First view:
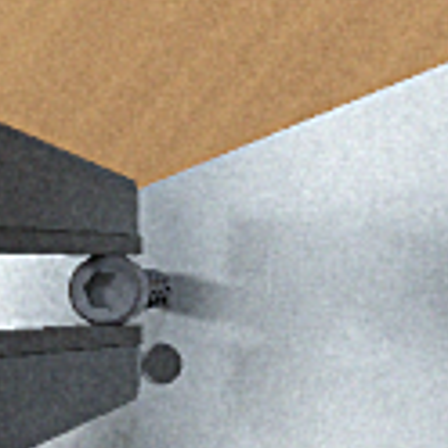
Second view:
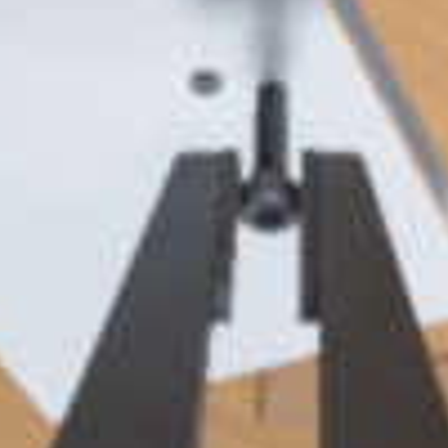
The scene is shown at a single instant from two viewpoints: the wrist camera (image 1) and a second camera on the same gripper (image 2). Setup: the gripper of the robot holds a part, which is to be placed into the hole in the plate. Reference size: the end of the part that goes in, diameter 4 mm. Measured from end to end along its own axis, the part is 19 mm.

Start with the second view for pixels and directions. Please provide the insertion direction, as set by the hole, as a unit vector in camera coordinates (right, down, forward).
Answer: [-0.01, -0.67, 0.74]

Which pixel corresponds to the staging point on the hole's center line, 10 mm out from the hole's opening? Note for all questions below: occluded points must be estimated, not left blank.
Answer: [202, 146]

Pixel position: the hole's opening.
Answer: [205, 83]

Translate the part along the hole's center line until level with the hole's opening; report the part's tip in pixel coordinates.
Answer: [272, 79]

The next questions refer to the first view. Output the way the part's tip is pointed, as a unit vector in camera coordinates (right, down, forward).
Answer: [-0.05, 0.01, 1.00]

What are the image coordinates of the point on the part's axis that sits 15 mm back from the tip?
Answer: [114, 289]

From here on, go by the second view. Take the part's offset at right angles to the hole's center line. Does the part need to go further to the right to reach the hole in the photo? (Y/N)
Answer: N

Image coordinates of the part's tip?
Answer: [272, 91]

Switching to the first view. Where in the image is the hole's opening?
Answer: [160, 364]

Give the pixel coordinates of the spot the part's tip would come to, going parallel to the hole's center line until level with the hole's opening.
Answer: [155, 288]

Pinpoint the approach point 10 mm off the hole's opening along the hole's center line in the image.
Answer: [138, 369]

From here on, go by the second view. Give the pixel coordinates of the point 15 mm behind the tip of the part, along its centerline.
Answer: [269, 189]

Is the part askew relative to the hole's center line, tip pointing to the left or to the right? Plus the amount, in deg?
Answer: 0 degrees

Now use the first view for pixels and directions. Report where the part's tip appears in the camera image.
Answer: [151, 288]

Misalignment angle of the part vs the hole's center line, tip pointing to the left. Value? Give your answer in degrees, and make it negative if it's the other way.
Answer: 0

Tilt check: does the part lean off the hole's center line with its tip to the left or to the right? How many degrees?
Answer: 0 degrees
